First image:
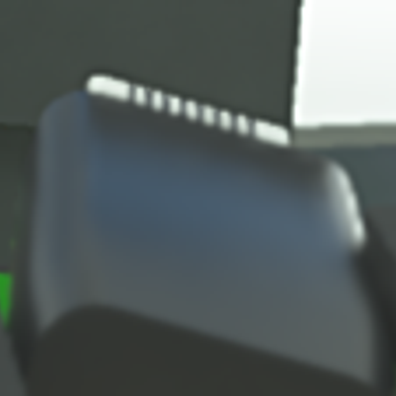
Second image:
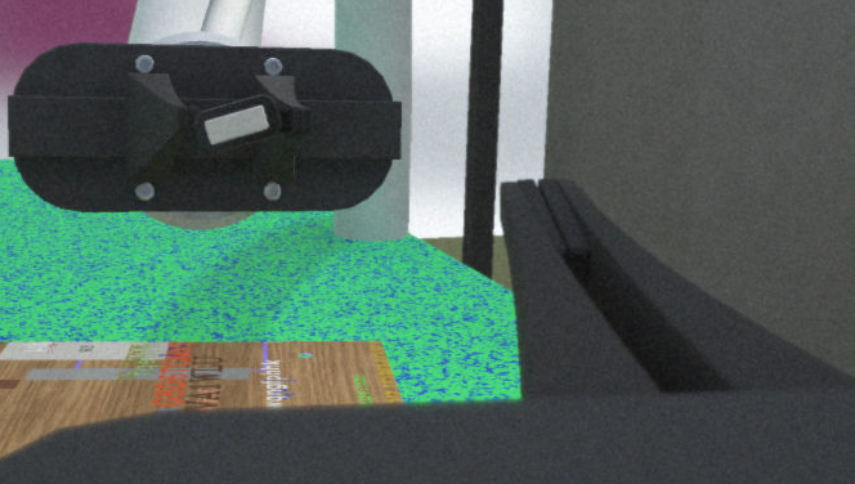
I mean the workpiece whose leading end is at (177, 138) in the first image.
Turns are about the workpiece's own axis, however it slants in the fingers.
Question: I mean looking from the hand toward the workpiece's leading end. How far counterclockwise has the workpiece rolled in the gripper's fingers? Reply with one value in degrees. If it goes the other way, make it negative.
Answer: -17

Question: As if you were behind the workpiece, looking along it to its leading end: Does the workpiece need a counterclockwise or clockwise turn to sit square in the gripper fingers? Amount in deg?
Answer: Counterclockwise, 17°

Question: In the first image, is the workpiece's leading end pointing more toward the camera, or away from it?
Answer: Away

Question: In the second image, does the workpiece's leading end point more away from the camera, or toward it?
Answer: Toward
